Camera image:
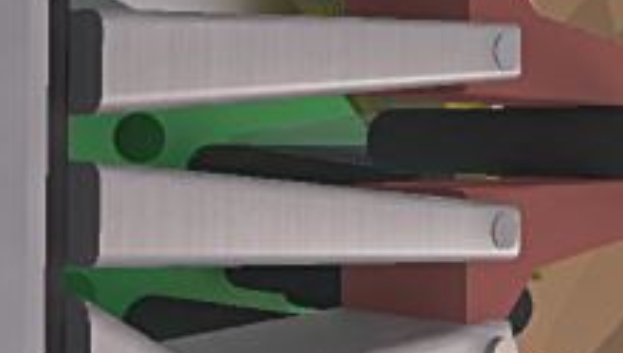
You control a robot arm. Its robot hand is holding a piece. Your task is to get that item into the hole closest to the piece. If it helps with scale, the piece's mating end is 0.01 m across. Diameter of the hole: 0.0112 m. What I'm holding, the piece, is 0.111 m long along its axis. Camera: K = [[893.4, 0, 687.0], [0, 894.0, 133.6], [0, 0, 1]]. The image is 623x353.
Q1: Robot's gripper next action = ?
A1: It's lined up and straight, so slide it straight in.
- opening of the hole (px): (139, 137)
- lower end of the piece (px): (232, 139)
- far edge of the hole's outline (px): (165, 138)
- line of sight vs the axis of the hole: 31°
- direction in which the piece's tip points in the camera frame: [-0.89, 0.00, 0.45]
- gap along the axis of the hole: 30.9 mm
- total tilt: 1°
